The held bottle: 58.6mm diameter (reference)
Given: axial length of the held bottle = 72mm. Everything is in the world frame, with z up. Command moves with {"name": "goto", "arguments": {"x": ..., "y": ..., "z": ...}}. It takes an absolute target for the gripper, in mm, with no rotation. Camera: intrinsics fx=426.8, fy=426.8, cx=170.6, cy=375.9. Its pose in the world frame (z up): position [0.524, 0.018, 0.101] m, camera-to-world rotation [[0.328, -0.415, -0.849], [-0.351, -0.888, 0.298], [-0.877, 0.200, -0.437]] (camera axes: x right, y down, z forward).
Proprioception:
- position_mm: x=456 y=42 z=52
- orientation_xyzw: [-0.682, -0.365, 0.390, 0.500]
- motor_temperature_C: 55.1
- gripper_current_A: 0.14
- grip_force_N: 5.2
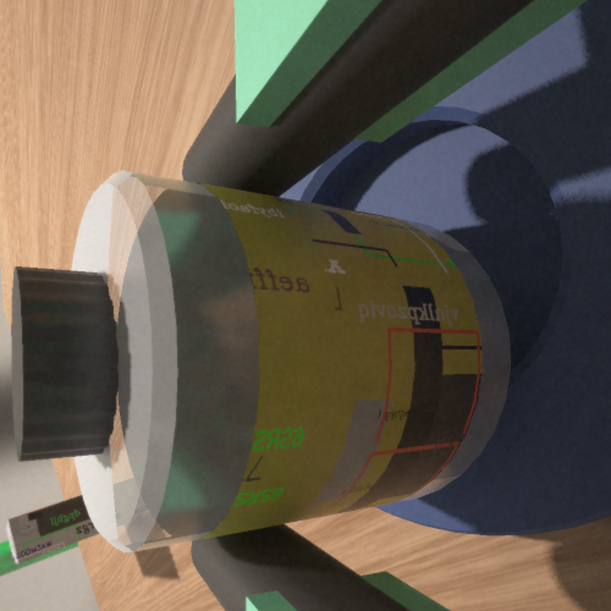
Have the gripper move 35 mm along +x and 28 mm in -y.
{"name": "goto", "arguments": {"x": 491, "y": 14, "z": 52}}
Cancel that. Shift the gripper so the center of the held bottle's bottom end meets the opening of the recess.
{"name": "goto", "arguments": {"x": 465, "y": 57, "z": 45}}
